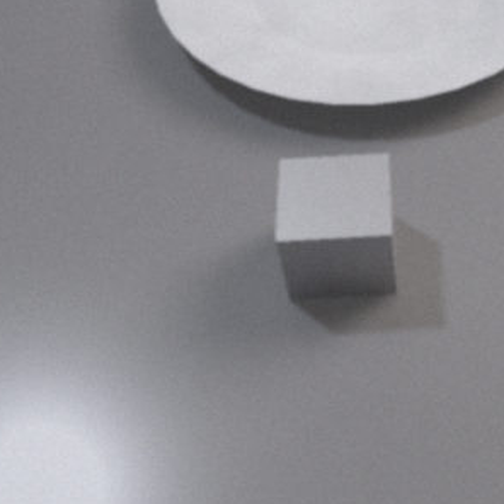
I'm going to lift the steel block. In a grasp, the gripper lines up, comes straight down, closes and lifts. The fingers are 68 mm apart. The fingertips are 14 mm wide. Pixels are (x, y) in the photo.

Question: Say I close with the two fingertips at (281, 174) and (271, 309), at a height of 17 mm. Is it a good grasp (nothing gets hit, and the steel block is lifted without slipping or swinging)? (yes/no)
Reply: yes
